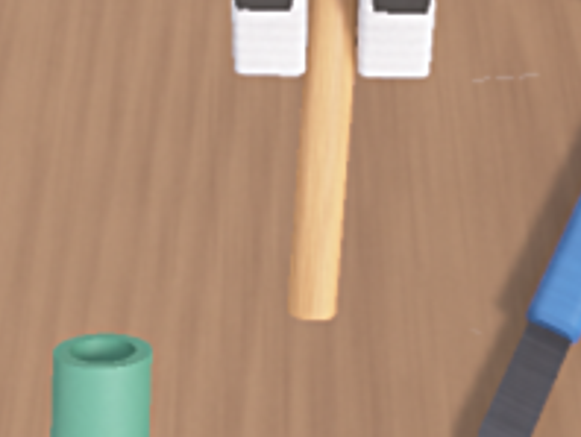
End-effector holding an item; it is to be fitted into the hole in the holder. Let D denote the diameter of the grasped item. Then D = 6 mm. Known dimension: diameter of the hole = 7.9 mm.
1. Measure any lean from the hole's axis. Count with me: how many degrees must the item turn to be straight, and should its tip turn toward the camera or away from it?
4 degrees, toward the camera.
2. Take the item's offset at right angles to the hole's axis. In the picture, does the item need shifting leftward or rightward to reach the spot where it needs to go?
It needs shifting leftward.
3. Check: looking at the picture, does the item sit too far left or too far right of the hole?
Too far right
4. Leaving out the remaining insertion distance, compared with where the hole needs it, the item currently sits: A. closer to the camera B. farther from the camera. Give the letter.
B
